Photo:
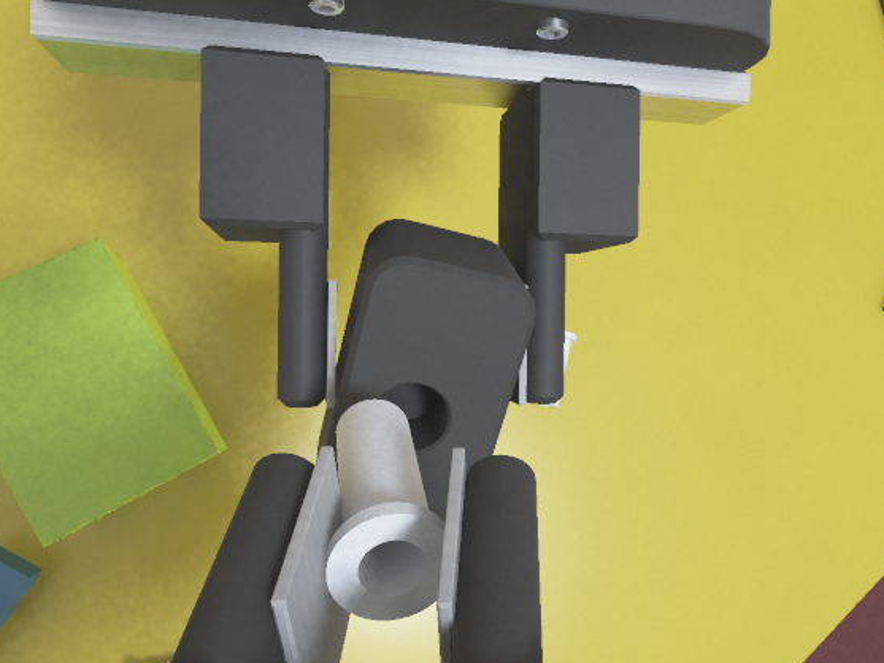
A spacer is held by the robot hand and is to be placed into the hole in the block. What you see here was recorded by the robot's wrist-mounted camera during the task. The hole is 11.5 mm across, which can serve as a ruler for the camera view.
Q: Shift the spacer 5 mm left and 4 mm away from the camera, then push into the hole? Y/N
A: No. That move goes the wrong way. Swing the spacer's rear end 3 deg left, pivoting on its tip. Shift the spacer 5 mm right and 4 mm away from the camera. Then guide it straight in.
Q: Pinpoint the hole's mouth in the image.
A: (411, 419)
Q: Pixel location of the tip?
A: (372, 431)
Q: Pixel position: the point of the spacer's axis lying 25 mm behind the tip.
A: (389, 548)
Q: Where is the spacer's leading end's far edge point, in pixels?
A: (375, 462)
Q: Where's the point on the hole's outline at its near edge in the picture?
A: (409, 385)
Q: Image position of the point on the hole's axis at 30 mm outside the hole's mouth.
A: (425, 540)
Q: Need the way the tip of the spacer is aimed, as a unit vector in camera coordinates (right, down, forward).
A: [-0.22, -0.36, 0.91]
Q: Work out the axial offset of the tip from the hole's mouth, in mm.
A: 11 mm
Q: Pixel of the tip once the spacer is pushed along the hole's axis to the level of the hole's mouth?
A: (372, 396)
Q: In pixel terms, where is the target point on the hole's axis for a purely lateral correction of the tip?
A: (415, 455)
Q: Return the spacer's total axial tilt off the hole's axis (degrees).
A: 4 deg
